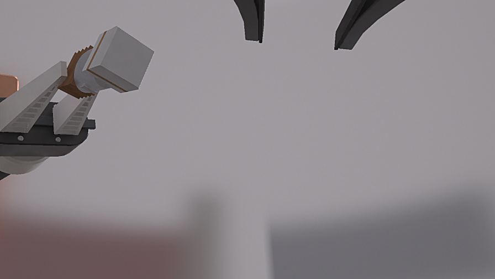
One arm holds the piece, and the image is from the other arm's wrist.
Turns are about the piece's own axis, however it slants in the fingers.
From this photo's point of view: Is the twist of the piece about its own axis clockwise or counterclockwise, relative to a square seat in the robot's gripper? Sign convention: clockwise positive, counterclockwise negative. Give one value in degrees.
+22

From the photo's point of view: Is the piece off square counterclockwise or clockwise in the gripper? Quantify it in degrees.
22° clockwise

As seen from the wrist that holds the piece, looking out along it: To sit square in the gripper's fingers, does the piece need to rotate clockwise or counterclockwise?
clockwise

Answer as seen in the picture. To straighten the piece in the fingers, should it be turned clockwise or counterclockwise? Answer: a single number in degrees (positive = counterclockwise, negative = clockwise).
+22
